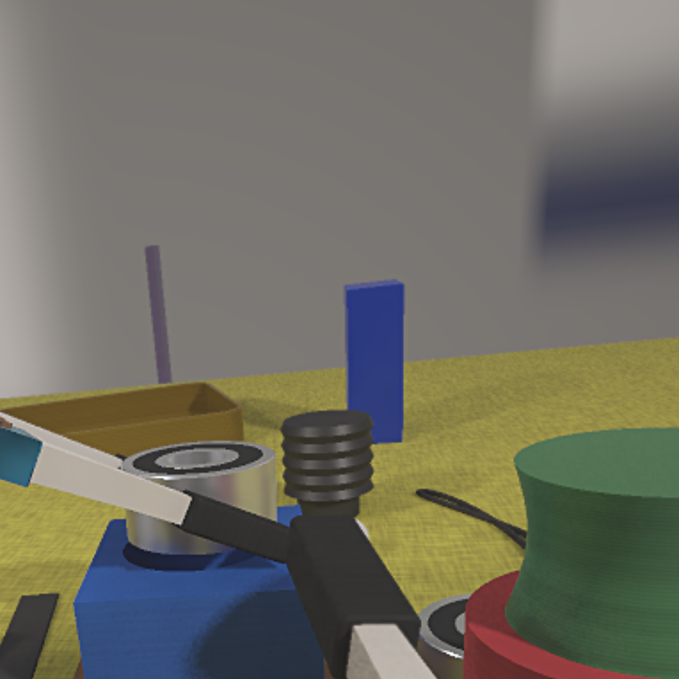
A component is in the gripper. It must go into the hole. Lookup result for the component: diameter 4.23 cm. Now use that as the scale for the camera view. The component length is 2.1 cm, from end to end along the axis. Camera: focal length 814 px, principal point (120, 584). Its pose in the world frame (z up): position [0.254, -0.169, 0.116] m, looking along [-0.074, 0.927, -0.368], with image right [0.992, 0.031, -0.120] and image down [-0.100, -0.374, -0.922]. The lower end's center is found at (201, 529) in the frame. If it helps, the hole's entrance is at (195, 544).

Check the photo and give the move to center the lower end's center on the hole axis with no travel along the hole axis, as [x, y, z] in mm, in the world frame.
[-2.0, 2.5, 0.0]
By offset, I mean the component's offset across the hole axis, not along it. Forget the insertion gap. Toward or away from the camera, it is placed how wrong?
Too much toward the camera
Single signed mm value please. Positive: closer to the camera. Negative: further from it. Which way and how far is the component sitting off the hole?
2
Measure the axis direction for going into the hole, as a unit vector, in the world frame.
[0.00, 0.00, -1.00]
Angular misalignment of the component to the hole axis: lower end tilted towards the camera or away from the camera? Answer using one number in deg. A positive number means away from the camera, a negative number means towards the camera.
-1
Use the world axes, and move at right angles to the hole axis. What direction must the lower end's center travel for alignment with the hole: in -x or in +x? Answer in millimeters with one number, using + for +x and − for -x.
-2
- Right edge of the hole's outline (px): (269, 537)
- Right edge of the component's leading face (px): (276, 523)
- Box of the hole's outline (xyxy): [122, 520, 270, 571]
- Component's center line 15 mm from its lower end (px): (198, 478)
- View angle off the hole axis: 71°
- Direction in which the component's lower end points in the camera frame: [0.10, 0.93, 0.36]
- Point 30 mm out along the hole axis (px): (186, 441)
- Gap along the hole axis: 5 mm
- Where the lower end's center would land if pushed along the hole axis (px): (203, 546)
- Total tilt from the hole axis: 1°
